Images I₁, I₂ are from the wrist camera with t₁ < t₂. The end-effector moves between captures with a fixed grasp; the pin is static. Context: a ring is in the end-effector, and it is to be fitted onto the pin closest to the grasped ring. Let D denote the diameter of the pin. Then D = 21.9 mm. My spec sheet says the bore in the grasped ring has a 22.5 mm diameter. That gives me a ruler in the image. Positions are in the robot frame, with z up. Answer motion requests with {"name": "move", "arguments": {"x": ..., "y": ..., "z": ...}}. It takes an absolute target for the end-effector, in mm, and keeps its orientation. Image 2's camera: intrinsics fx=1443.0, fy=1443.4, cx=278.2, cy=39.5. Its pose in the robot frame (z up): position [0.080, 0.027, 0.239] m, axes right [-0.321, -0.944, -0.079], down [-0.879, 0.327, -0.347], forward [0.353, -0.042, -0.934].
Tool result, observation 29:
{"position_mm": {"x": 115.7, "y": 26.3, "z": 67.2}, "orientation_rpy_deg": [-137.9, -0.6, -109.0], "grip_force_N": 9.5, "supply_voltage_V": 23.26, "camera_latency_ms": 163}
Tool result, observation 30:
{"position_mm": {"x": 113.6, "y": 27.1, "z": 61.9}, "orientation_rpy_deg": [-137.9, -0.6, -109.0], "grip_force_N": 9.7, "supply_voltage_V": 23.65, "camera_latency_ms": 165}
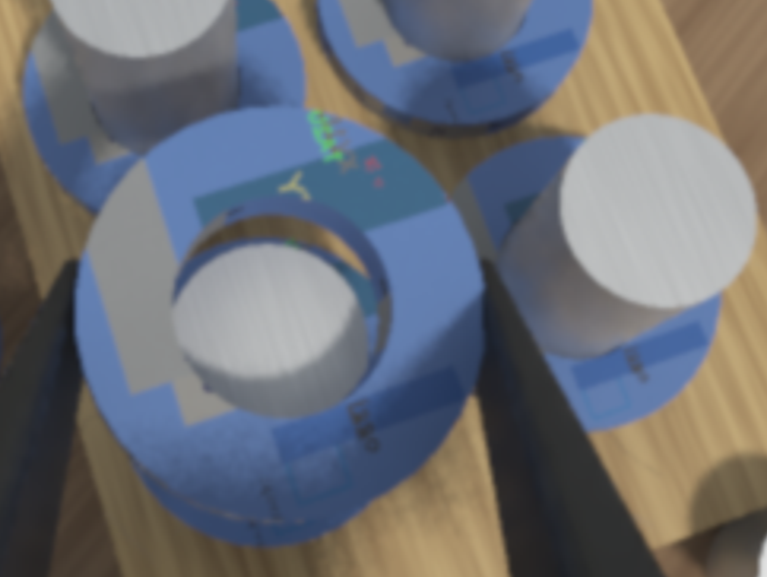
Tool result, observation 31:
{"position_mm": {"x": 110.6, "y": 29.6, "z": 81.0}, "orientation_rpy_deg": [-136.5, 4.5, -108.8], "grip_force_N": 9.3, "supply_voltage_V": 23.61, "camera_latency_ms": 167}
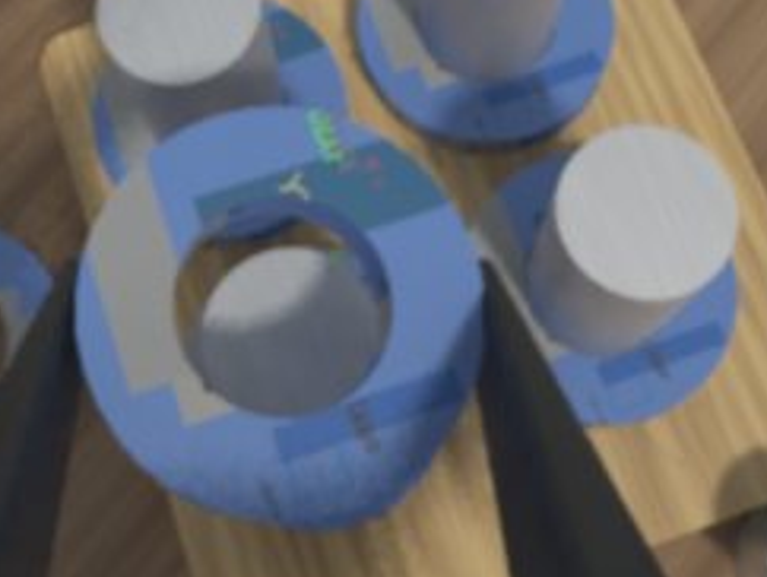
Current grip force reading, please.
9.3 N
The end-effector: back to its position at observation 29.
{"name": "move", "arguments": {"x": 115.7, "y": 26.3, "z": 67.2}}
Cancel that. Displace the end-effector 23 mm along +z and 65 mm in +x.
{"name": "move", "arguments": {"x": 175.6, "y": 29.6, "z": 104.0}}
